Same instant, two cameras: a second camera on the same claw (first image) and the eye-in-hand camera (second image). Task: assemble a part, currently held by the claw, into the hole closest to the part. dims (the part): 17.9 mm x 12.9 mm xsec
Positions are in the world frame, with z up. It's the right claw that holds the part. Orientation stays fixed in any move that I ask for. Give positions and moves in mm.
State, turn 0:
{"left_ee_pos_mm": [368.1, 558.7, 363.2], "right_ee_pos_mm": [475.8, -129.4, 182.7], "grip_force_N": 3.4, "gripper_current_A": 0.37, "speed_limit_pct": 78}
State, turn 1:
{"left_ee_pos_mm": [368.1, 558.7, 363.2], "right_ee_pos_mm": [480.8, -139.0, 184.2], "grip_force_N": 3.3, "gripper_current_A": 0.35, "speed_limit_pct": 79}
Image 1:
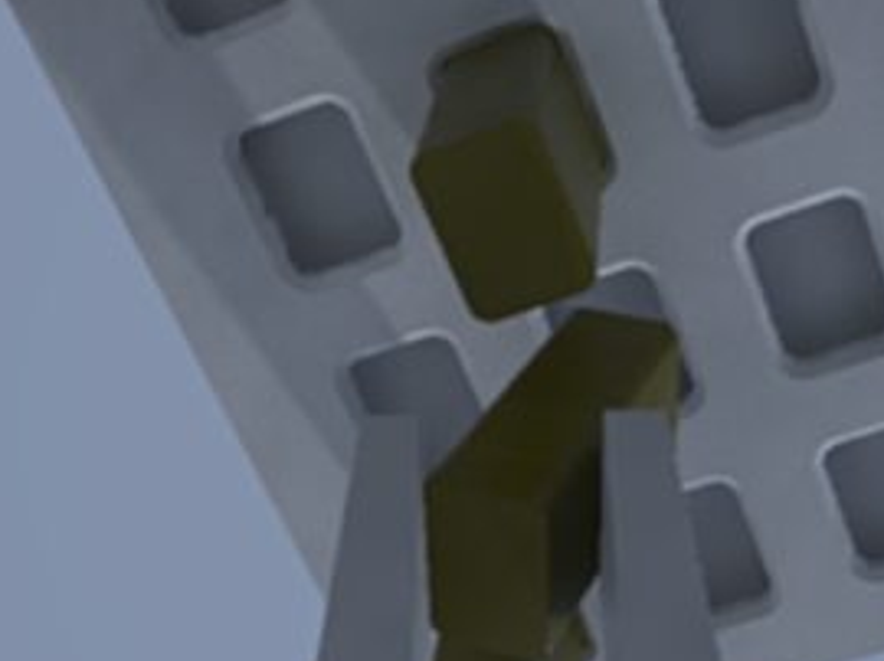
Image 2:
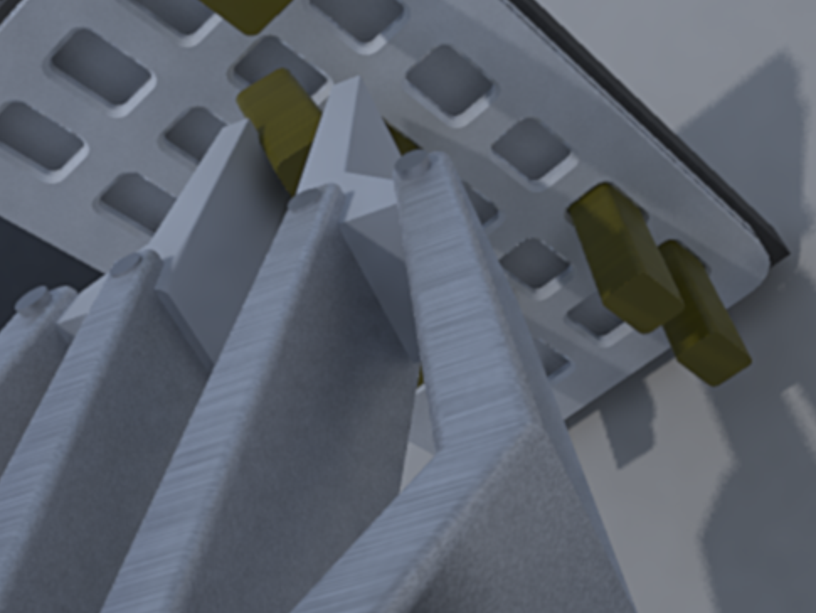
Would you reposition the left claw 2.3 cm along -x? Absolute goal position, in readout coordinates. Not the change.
[345.1, 558.7, 363.2]
